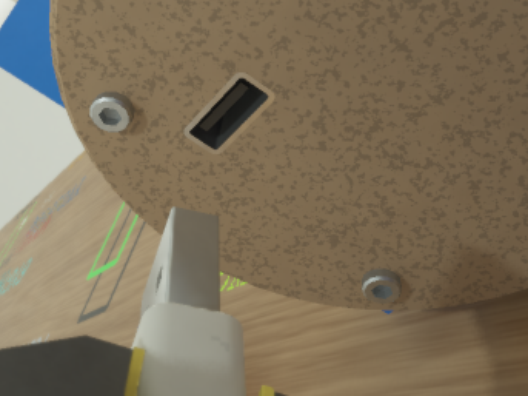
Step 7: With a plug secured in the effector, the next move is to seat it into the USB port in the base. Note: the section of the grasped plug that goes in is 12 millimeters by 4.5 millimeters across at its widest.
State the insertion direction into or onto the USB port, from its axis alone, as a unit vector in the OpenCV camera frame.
[0.12, -0.48, 0.87]

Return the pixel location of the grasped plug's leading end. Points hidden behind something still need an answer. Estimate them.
[179, 256]

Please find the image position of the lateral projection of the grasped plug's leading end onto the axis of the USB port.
[194, 283]

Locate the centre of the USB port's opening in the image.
[228, 114]

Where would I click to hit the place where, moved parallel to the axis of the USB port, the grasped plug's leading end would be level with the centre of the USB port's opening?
[218, 91]

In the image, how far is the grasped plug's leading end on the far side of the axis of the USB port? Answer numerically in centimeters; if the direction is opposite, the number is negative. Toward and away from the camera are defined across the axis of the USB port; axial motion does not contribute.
-0.33

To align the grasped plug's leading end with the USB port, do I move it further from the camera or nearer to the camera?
further

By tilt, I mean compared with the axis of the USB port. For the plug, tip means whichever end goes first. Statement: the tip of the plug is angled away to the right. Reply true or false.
false

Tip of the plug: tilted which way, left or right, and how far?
7° to the left

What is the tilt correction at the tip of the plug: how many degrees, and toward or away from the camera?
4° toward the camera

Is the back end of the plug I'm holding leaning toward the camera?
Yes.

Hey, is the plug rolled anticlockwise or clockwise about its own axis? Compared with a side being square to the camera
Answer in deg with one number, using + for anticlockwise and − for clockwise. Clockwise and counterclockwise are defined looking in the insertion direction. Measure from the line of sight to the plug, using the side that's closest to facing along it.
-12

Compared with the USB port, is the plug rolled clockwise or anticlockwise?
anticlockwise

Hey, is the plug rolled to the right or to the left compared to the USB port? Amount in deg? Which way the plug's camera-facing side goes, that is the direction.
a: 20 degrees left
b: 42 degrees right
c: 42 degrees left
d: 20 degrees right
a
